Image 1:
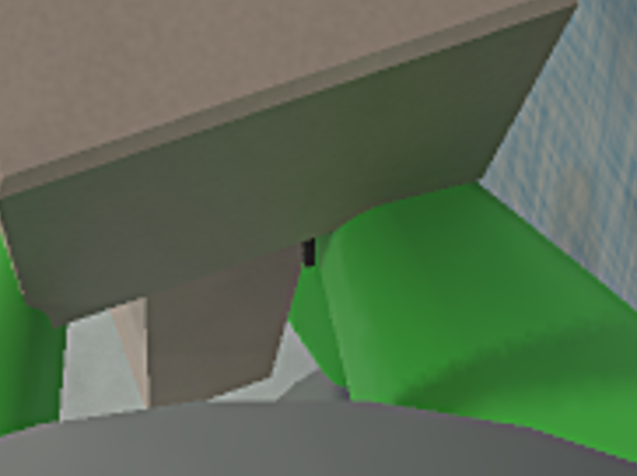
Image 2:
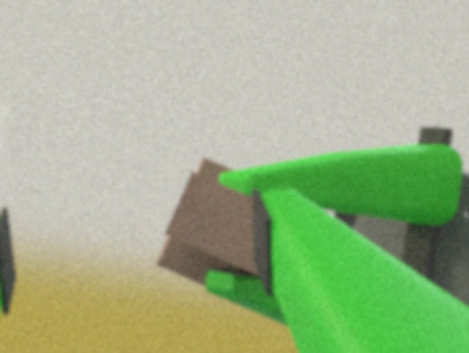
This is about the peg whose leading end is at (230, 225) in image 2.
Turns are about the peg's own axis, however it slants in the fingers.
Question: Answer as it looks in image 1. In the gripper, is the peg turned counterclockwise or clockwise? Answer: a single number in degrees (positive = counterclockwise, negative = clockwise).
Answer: 16

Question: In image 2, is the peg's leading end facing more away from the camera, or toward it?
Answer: Toward

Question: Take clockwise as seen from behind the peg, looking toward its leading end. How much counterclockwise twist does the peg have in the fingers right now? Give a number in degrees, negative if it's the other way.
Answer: 16

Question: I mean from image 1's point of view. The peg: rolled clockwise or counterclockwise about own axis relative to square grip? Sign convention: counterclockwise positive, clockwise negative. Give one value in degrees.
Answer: 16
